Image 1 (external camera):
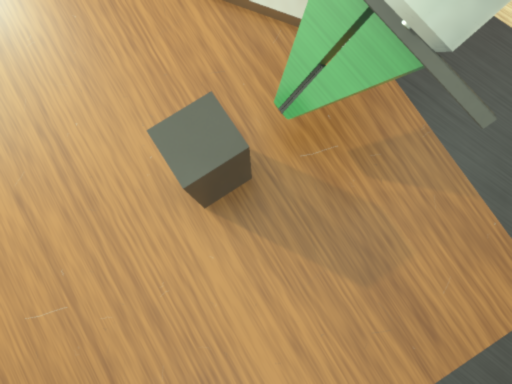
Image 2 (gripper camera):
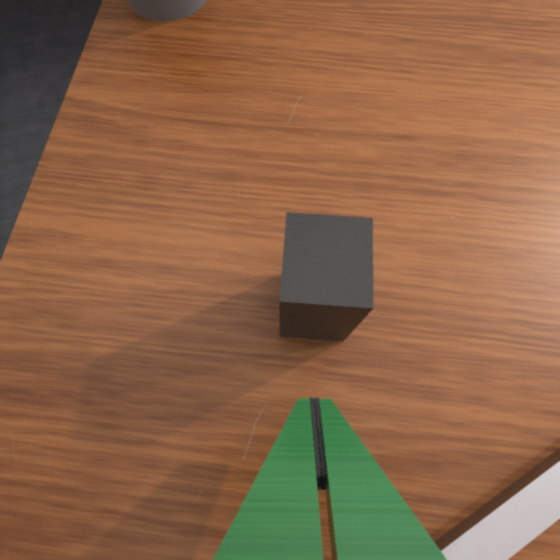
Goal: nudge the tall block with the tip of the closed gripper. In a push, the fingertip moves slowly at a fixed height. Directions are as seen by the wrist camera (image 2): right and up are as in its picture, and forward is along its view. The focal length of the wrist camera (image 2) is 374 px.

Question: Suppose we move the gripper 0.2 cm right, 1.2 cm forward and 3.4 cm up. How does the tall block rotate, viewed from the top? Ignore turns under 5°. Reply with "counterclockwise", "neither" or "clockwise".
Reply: neither

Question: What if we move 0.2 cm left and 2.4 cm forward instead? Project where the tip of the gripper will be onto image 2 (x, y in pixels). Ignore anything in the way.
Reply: (305, 386)

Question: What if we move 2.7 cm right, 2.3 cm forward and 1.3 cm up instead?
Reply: (368, 356)

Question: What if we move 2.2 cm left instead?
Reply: (257, 404)

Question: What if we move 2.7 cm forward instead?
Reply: (308, 384)

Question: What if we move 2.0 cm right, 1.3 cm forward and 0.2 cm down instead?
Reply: (358, 399)

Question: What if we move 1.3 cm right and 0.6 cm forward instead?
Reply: (344, 398)

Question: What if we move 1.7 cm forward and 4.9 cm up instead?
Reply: (310, 277)

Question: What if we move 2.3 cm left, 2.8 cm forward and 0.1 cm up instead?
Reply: (259, 380)
